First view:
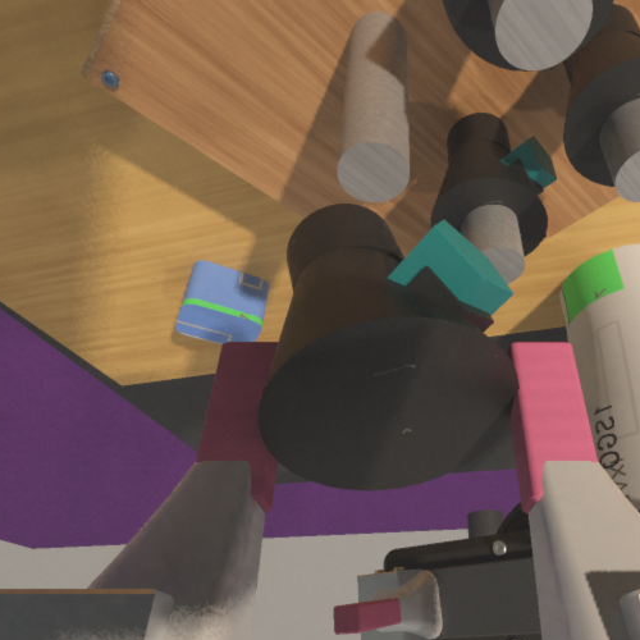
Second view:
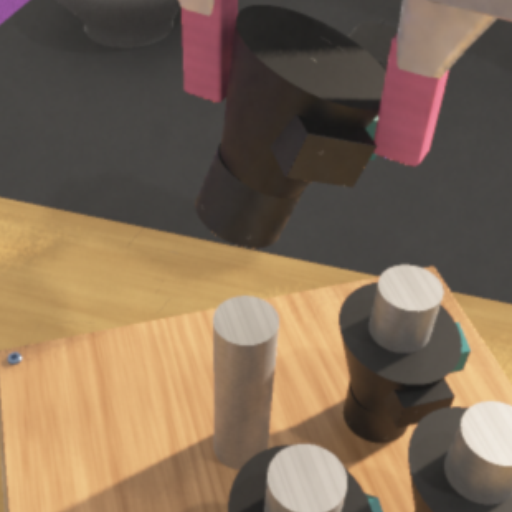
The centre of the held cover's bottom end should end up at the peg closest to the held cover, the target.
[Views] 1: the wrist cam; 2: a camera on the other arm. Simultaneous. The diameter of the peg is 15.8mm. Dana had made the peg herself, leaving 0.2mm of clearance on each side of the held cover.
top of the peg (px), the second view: (246, 319)
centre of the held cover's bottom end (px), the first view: (341, 253)
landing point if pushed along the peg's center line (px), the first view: (348, 159)
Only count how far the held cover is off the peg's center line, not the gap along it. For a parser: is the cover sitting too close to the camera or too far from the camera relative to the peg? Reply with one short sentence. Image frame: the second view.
It is too far from the camera.
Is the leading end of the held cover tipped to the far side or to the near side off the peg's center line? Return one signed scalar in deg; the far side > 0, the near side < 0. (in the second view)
-5
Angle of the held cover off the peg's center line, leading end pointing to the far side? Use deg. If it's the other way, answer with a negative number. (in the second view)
-5
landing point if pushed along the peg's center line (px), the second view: (235, 302)
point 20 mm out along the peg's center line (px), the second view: (248, 259)
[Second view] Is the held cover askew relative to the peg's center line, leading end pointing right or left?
left
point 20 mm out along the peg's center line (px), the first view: (371, 240)
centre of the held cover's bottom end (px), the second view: (237, 218)
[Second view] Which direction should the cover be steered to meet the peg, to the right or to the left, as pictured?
It should be steered to the right.
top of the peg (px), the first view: (373, 174)
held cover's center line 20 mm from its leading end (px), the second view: (273, 142)
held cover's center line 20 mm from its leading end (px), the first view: (365, 321)
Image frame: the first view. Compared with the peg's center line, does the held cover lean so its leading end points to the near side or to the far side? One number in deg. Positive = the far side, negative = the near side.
16
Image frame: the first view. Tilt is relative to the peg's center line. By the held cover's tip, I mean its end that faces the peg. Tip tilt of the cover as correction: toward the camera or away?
As correction, the tip should be tilted 16° toward the camera.
